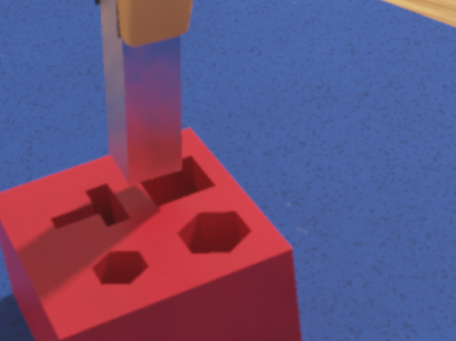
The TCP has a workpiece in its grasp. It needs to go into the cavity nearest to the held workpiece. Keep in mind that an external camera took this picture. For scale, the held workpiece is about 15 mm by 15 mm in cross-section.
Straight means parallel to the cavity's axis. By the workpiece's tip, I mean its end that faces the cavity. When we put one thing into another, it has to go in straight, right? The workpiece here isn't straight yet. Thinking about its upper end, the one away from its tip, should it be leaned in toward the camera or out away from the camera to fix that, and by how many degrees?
Out away from the camera, 5 degrees.
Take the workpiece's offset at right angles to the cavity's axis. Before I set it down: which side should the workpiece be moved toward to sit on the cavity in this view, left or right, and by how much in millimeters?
Right, 7.1 millimeters
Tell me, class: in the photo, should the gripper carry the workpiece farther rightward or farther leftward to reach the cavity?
It should carry it farther rightward.
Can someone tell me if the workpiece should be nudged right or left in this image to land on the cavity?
It should be nudged right.
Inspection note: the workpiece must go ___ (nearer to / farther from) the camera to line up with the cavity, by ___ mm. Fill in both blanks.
Farther from, 2.5 mm
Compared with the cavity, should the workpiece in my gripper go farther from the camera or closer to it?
It should go farther from the camera.
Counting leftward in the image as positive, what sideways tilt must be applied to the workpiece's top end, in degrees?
6°
